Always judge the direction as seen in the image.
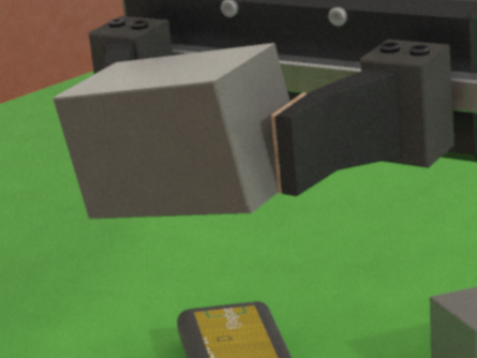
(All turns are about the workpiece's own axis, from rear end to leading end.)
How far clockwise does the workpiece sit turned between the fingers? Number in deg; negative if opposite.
-11
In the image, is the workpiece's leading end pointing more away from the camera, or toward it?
toward
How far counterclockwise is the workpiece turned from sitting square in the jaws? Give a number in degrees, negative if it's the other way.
11
